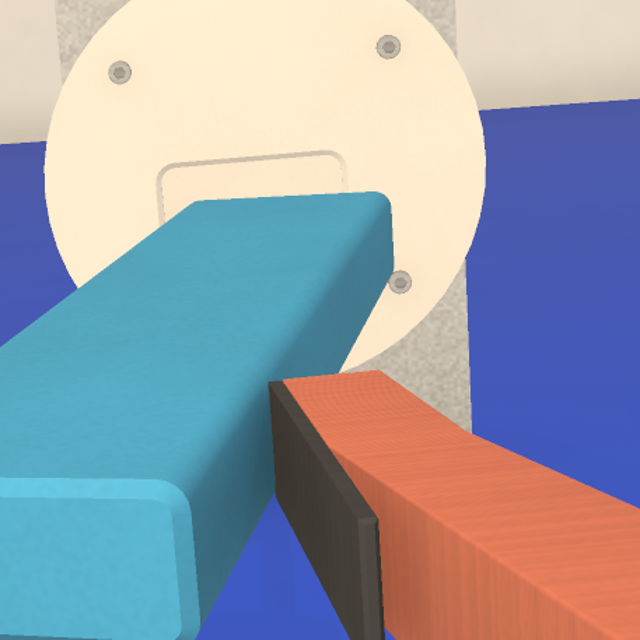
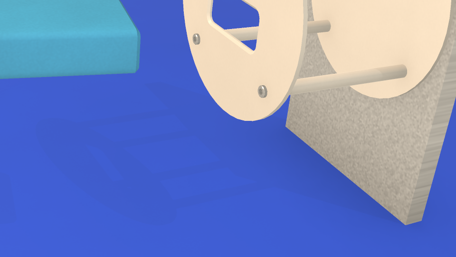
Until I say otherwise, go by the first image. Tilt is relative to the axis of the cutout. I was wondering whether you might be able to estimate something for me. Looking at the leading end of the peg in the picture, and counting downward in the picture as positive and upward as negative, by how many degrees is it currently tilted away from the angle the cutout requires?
-2°
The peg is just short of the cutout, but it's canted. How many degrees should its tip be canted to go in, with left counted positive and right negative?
+11°
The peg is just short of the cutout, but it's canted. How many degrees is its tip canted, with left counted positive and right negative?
-11°
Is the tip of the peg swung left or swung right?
It's swung right.
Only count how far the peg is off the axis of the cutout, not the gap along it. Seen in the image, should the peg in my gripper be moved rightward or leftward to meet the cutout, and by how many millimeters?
Leftward, 5.9 mm
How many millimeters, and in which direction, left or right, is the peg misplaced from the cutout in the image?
5.9 mm, right
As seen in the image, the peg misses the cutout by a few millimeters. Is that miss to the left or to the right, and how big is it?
To the right, 5.9 mm
